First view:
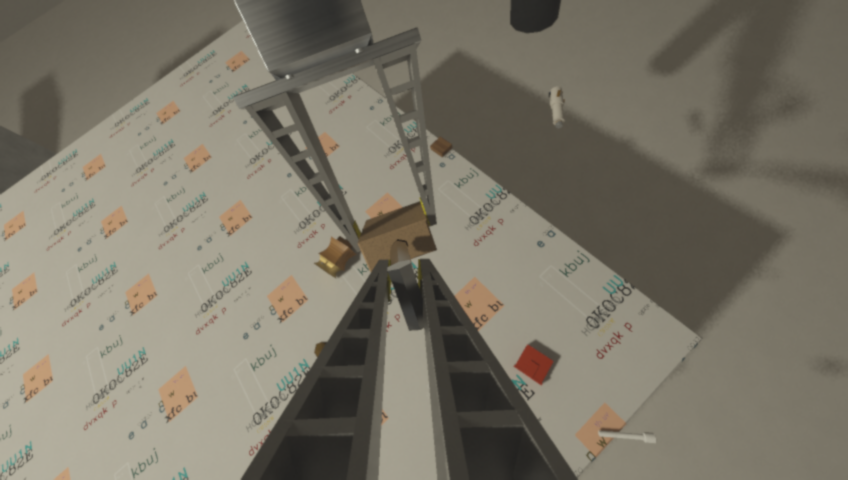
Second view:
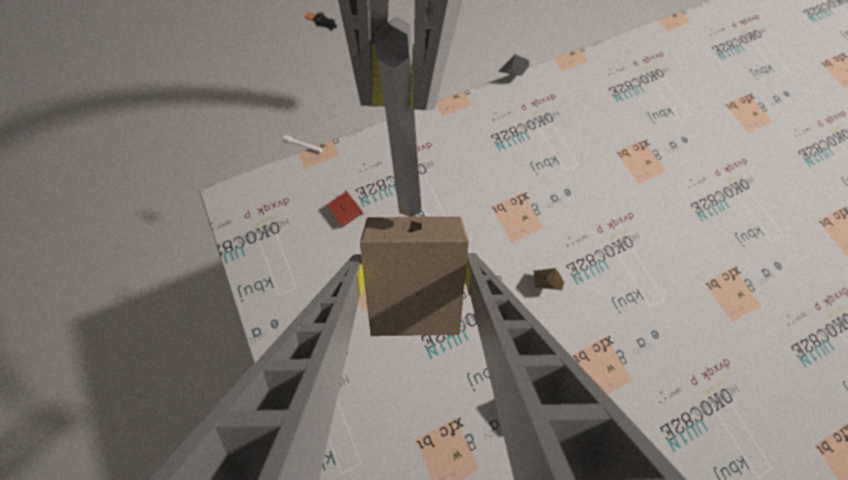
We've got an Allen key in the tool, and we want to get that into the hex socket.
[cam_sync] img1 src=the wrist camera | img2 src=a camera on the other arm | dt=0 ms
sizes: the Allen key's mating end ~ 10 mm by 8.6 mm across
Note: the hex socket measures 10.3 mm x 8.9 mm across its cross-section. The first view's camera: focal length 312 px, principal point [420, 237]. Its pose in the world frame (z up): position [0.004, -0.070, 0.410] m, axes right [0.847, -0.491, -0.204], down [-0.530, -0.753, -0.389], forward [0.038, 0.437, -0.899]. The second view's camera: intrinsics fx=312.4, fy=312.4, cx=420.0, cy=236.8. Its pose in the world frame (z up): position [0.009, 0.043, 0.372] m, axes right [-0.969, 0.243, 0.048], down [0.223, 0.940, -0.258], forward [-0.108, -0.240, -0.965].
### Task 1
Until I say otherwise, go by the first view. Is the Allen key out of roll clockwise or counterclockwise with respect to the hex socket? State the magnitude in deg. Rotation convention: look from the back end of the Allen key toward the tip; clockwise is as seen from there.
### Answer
2° clockwise
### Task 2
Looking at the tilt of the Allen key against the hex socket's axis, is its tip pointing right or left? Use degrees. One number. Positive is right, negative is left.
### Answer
-1
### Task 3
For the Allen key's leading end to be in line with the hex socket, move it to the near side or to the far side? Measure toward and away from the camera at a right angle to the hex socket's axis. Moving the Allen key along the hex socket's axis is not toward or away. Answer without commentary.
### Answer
far side
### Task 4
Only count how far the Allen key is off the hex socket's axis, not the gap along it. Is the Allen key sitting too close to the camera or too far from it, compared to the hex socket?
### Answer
Too close
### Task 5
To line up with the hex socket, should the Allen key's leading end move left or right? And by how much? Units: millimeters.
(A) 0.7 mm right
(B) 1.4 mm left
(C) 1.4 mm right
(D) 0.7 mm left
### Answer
A
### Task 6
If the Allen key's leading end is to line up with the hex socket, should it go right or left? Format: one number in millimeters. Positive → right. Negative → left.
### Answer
+0.7
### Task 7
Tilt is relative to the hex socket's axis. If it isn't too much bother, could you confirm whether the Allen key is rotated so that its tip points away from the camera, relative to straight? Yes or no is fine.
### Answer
Yes
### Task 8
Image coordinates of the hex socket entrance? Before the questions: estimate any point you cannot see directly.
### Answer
[400, 247]
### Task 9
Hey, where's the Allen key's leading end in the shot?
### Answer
[399, 249]
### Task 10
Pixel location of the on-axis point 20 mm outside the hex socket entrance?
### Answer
[401, 260]
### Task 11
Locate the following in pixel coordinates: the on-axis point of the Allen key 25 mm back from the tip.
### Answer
[400, 259]
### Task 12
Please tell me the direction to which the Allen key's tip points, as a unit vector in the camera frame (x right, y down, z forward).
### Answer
[-0.09, -0.15, 0.98]
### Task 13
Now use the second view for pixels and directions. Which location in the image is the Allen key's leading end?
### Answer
[410, 210]
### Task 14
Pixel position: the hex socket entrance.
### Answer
[410, 226]
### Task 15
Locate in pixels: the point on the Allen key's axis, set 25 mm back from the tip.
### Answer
[404, 147]
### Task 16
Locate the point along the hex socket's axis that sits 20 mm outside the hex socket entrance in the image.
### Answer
[410, 178]
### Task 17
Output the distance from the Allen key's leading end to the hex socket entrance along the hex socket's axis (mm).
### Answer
8.0
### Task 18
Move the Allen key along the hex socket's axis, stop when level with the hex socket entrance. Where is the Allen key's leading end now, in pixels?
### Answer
[411, 228]
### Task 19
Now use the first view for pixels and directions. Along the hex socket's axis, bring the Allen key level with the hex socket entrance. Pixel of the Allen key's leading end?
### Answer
[399, 244]
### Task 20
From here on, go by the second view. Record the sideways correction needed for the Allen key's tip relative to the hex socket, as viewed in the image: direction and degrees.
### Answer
Left, 4°
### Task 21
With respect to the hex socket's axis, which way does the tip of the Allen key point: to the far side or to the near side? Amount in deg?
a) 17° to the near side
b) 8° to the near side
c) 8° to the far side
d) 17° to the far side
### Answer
c
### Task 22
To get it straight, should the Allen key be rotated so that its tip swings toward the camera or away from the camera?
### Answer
Toward the camera
